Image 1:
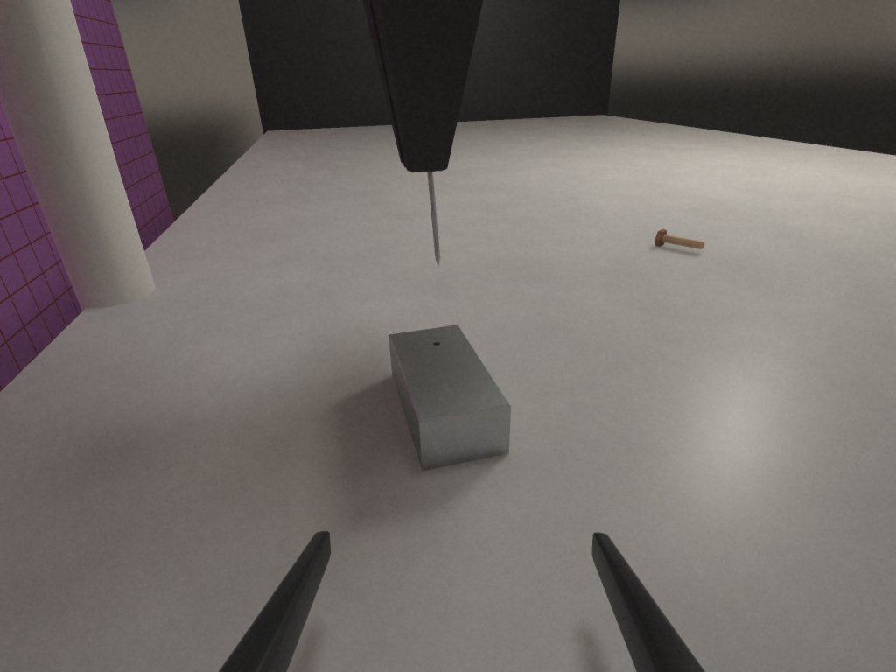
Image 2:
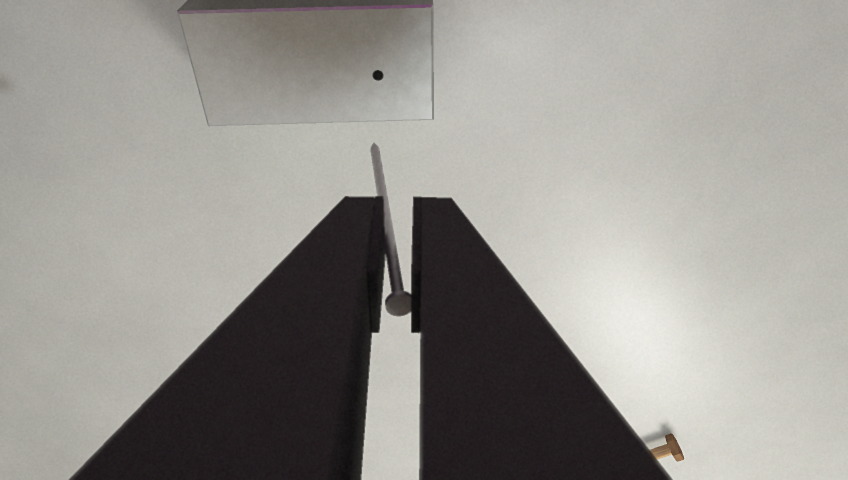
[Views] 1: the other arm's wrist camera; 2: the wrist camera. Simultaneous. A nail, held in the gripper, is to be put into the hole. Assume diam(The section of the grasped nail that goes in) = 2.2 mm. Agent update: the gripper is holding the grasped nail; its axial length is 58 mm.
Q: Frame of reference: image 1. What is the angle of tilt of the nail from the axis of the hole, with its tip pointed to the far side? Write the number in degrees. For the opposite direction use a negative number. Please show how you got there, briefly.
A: If it were straight, the nail would be seen about 70° from end-on
It's seen about 76° from end-on
Its back end leans 76 - 70 = 6° to the far side, so its tip points to the near side
Answer: -6
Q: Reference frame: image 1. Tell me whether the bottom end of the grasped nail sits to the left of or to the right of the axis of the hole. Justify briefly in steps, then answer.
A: Tip at x=438, y=266, hole at x=436, y=343
Gap along the axis ≈ 36.3 mm
Pushed straight in, it lands at x=441, y=343
Its miss has a component of 4.7 px right
Scale that way ≈ 2.23 px/mm
Offset = 4.7 / 2.23 = 2.1 mm
Answer: right
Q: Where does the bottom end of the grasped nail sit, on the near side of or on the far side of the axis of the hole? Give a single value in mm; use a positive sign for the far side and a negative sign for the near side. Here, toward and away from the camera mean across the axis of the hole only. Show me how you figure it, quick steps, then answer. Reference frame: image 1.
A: Image 1: tip at x=438, y=266, hole at x=436, y=343
Image 2: tip at x=373, y=143, hole at x=377, y=75
Let g be the gap along the axis, d the offset away from image 1's camera, and s the offset to the right in image 1
s ≈ 2.1 mm
In image 1 it looks 32.1 mm out along the axis: 0.88 g + 0.48 d = 32.1
In image 2 it looks 0.4 mm across the axis (right is positive): 1.0 d - 0.08 s = 0.4
Solving: g = 36.2 mm, d = 0.6 mm
Answer: 0.6
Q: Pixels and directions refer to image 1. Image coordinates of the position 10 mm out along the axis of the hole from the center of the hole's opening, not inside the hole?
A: x=435, y=323
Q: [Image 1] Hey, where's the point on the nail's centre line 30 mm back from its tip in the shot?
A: x=431, y=191
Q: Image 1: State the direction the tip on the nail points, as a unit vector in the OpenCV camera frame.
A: [0.08, 0.92, 0.37]
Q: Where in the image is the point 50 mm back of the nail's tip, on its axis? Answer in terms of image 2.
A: x=394, y=273
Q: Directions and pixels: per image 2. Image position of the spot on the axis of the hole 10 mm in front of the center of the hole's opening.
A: x=376, y=89
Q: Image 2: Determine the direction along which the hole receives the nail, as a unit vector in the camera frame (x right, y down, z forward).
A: [-0.03, -0.62, 0.79]
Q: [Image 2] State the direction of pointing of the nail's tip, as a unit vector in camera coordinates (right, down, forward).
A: [-0.14, -0.59, 0.80]
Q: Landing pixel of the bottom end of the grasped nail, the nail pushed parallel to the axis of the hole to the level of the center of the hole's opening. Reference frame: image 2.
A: x=378, y=82
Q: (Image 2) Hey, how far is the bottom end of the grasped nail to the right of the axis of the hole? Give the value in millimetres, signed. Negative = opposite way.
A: 0.4
